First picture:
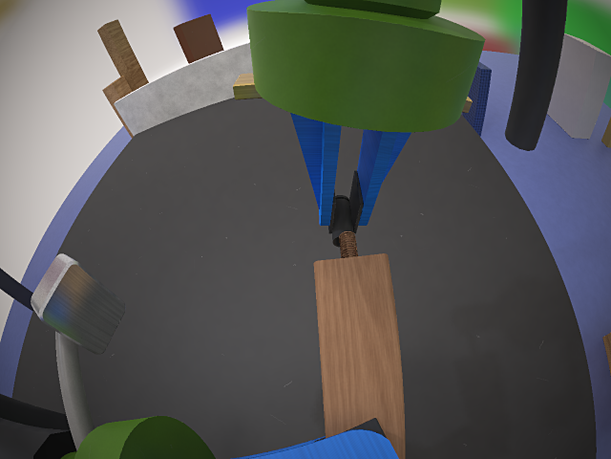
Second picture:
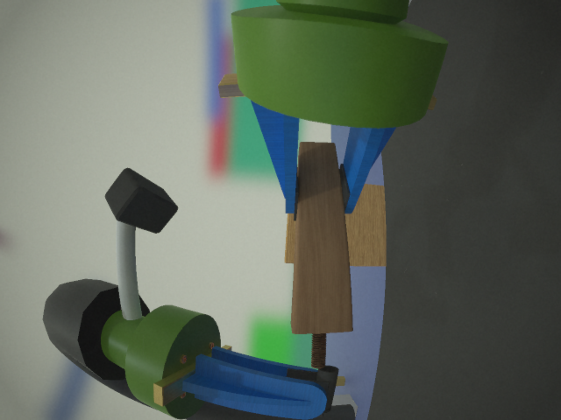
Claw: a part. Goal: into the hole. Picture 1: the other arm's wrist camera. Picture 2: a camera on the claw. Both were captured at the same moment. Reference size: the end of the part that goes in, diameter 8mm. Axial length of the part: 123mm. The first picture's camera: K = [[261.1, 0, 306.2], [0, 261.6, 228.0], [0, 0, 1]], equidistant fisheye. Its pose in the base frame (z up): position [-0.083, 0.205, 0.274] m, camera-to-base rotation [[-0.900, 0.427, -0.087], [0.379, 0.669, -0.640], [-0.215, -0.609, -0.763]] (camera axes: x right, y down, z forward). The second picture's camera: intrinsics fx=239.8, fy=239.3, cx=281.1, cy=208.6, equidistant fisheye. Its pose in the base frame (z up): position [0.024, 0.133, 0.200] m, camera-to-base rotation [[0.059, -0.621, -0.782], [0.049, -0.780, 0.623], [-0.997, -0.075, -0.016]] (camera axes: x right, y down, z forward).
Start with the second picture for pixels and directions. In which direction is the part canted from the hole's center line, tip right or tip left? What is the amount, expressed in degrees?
right, 6.5 deg
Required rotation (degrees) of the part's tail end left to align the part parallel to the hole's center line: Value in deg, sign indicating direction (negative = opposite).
-6.5
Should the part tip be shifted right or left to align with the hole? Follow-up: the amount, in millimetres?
right, 5.7 mm
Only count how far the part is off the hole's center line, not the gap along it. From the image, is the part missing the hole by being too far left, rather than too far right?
Yes
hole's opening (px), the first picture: [343, 241]
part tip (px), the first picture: [347, 236]
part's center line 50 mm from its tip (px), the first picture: [358, 338]
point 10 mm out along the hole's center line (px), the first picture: [345, 259]
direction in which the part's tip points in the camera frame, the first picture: [0.00, -0.74, 0.67]
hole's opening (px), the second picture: [328, 368]
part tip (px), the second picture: [318, 366]
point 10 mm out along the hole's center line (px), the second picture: [331, 351]
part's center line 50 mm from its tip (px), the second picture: [319, 276]
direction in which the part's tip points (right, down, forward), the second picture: [-0.01, 0.96, -0.28]
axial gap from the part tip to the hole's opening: 0.5 mm
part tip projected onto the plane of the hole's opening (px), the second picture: [318, 367]
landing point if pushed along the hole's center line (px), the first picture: [346, 235]
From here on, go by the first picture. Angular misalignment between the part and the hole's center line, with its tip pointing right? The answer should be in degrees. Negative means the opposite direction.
-0.9
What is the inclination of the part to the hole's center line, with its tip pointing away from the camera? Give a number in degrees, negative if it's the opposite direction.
6.4
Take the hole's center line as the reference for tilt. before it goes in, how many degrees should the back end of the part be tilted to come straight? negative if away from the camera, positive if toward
-6.4°
